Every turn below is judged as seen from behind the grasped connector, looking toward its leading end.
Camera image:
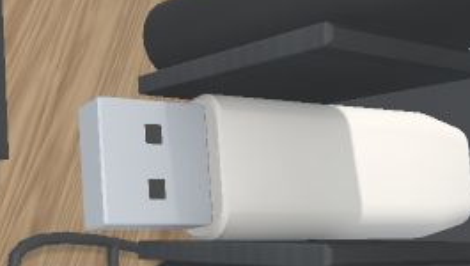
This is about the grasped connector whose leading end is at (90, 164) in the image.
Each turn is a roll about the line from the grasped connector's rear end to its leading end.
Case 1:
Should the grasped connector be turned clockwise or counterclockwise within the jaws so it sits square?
counterclockwise
